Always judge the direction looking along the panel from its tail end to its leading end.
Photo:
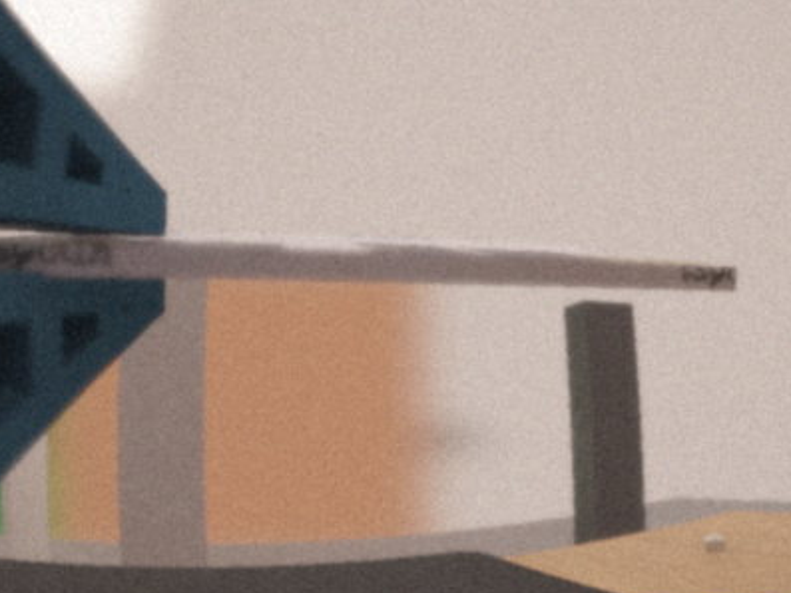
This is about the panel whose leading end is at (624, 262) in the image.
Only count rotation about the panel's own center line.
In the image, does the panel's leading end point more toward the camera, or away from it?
Away

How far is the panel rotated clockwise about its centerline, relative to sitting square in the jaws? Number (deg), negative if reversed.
4

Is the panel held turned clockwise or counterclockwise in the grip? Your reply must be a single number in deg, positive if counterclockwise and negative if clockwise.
-4
